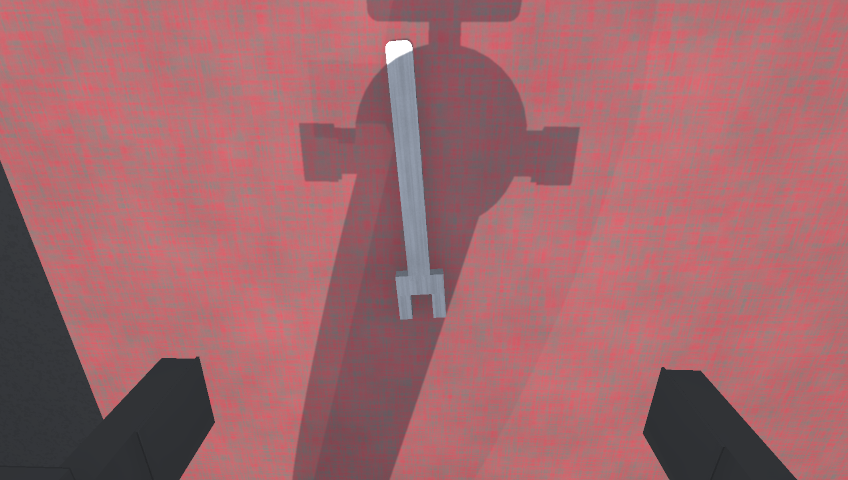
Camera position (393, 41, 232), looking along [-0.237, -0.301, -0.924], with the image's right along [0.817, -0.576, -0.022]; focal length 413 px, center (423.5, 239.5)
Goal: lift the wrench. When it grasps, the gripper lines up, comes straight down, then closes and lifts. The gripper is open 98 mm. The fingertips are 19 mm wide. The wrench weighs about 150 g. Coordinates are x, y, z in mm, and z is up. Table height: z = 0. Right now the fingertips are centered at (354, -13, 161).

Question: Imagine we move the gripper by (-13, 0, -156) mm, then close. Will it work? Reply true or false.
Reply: true

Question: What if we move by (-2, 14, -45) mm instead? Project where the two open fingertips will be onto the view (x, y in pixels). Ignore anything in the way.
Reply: (242, 261) and (555, 267)

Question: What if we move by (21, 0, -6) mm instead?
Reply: (284, 330) and (726, 340)

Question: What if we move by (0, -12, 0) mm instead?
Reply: (244, 423) and (672, 434)

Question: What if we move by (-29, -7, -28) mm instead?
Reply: (206, 379) and (526, 387)

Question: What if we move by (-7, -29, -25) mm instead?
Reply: (304, 401) and (628, 409)

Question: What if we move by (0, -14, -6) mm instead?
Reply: (262, 410) and (663, 420)

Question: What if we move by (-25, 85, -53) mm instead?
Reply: (27, 109) and (361, 114)

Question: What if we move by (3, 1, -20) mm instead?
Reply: (250, 330) and (623, 338)
